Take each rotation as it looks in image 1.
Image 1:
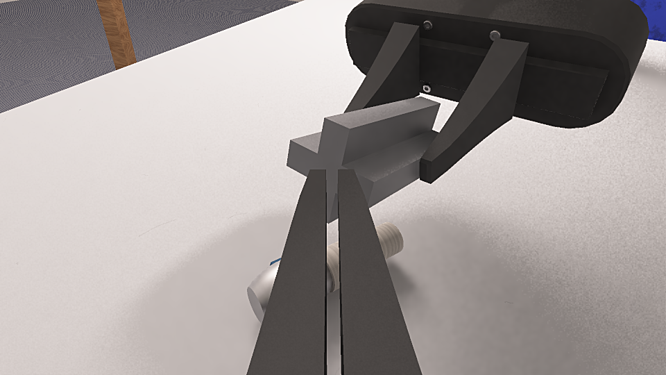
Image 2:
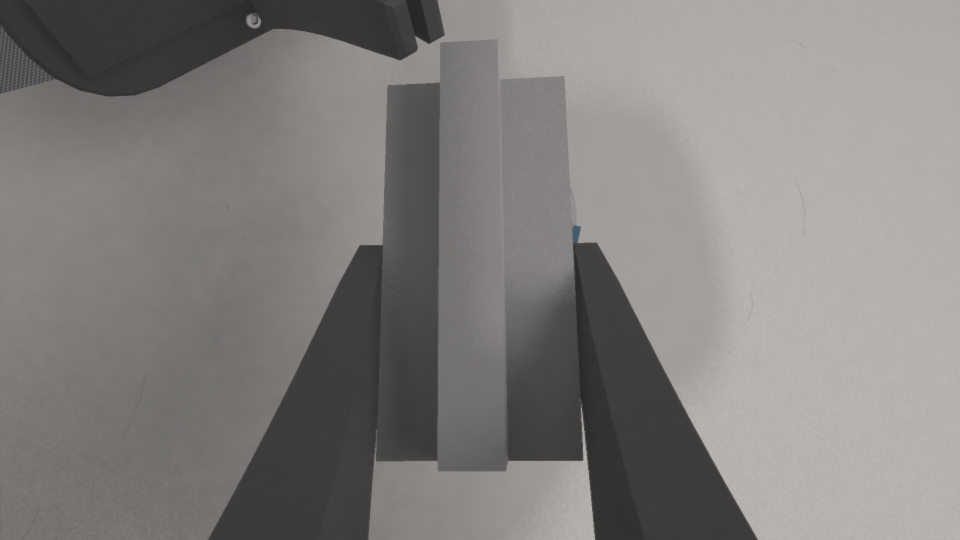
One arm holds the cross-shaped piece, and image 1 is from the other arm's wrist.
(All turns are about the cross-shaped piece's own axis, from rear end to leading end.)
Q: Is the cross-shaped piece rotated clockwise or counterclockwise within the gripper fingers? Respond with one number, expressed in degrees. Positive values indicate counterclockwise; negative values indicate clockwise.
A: -4
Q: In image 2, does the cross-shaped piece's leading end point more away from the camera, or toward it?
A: away
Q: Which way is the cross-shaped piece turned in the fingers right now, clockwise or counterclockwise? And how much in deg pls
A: clockwise, 4°
